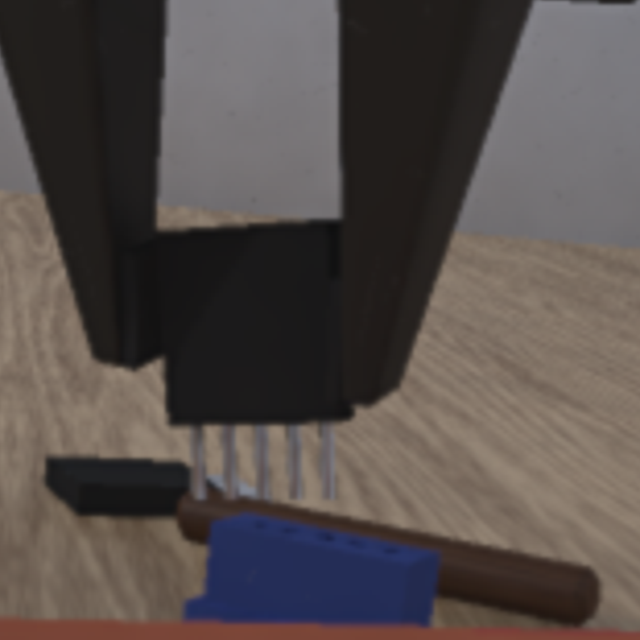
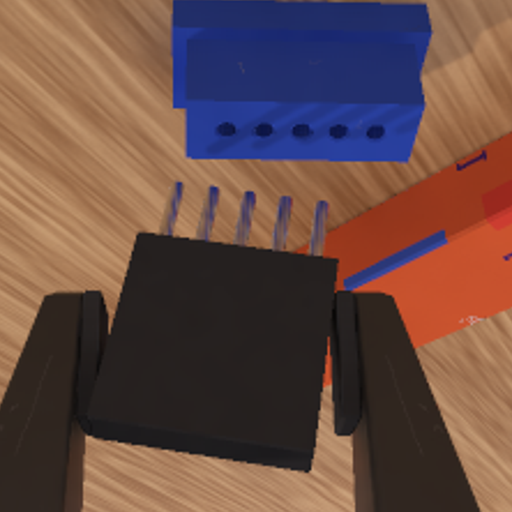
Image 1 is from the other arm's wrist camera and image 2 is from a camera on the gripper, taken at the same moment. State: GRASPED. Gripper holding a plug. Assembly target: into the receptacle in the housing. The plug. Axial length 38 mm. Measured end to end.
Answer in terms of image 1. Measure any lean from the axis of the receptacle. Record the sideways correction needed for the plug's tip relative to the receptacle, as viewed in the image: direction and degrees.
Left, 9.2°

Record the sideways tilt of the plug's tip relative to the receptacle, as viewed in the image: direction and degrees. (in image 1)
Right, 9.2°

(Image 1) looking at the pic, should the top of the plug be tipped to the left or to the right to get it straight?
right

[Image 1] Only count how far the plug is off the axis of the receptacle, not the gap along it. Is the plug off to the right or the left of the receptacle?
It's off to the left.

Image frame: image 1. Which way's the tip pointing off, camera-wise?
Toward the camera.

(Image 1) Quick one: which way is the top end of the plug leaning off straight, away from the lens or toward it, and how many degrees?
Away from the lens, 4.1°

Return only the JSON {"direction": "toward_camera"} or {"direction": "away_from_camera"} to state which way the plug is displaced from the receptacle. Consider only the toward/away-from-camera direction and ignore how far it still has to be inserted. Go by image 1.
{"direction": "toward_camera"}

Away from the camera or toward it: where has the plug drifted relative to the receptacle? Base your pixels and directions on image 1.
Toward it

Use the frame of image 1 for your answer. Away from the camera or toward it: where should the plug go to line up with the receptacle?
Away from it
